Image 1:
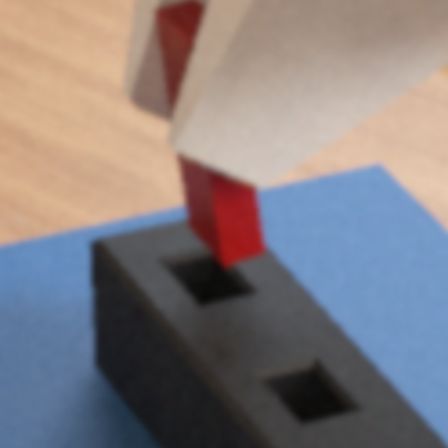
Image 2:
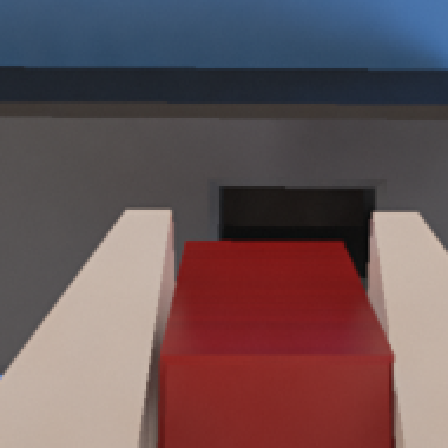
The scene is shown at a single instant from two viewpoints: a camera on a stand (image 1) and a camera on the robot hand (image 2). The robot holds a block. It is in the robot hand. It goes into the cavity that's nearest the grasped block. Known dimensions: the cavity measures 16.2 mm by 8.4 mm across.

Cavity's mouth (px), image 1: (207,275)
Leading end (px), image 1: (227,242)
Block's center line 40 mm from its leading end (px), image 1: (193,24)
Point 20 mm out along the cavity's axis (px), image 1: (203,166)
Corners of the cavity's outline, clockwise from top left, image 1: (164,259), (212,248), (250,291), (201,303)
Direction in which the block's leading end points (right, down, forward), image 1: [0.05, 0.90, 0.44]
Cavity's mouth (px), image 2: (298,234)
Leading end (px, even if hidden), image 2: (263,283)
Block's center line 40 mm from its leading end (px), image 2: (277,418)
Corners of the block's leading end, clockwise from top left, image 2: (190,245), (336,246), (337,320), (188,320)
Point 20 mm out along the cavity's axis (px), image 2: (304,304)
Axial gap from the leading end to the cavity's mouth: 7.2 mm
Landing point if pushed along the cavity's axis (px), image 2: (263,259)
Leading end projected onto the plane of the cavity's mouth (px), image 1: (228,282)

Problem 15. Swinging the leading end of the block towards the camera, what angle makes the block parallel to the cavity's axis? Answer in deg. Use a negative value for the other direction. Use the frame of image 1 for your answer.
1

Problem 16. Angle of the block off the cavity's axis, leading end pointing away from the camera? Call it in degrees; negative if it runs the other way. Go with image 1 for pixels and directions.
1

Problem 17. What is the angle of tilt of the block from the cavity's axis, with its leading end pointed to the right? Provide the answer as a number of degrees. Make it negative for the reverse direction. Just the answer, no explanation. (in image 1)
6

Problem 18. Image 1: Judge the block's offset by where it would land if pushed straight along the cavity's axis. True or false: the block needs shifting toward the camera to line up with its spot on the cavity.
False

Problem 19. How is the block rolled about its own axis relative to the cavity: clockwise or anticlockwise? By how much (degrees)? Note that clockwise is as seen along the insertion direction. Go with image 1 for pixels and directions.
0 deg

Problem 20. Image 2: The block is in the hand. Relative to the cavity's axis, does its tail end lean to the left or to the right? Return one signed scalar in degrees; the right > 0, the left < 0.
2
